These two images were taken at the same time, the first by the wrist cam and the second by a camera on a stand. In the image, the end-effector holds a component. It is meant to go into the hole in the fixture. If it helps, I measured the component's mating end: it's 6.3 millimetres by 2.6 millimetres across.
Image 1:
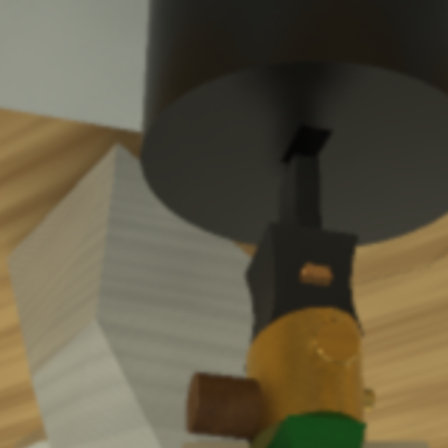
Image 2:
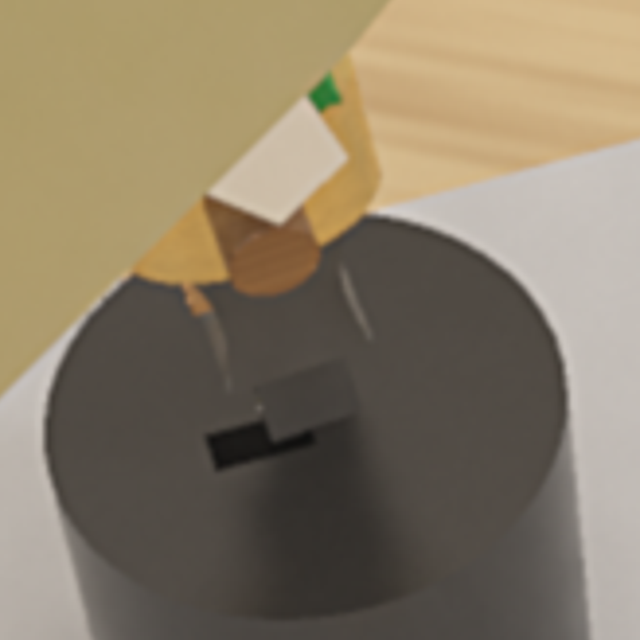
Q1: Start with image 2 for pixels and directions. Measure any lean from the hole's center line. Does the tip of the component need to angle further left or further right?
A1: Further left
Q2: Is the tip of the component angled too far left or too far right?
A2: Too far right
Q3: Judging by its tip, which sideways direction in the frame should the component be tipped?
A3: Left
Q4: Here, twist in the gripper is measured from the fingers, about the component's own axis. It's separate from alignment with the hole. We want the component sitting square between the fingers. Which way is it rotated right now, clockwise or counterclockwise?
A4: Right now it's rotated clockwise, by 15°.
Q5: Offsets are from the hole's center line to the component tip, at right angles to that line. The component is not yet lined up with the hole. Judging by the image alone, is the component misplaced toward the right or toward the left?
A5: Toward the right
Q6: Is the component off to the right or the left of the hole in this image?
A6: The right
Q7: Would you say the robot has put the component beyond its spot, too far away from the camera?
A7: Yes
